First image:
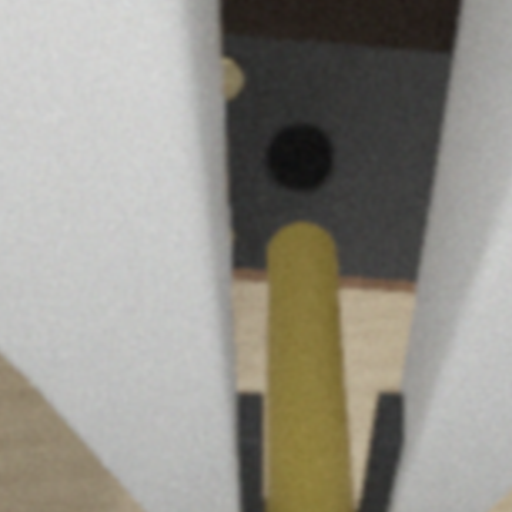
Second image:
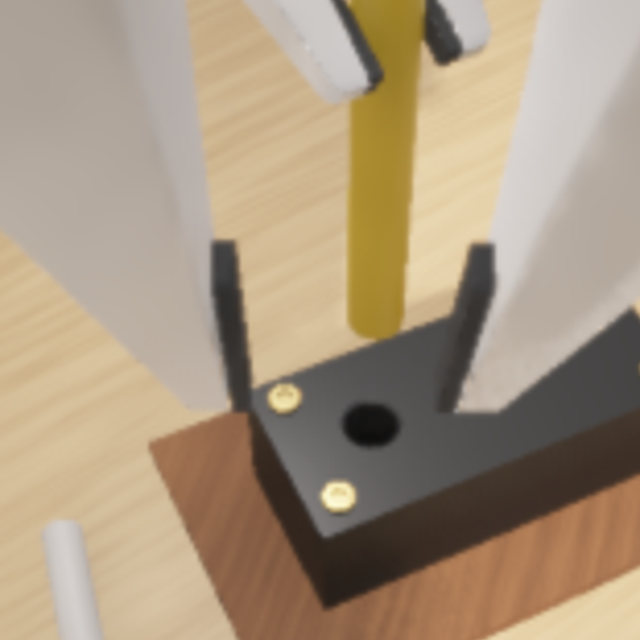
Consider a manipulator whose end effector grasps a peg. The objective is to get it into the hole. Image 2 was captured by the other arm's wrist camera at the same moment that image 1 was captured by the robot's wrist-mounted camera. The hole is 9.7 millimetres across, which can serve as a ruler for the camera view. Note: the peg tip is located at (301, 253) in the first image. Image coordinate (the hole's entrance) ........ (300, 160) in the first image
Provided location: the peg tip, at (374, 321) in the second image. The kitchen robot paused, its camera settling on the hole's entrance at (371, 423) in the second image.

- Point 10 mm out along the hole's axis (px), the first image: (301, 189)
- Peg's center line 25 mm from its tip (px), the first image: (305, 352)
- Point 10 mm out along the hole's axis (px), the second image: (372, 390)
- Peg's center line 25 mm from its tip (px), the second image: (379, 211)
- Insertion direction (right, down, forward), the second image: [0.02, 0.48, 0.88]
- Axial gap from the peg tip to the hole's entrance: 2.91 cm
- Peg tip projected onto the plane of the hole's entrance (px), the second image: (370, 424)
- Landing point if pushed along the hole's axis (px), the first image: (298, 161)
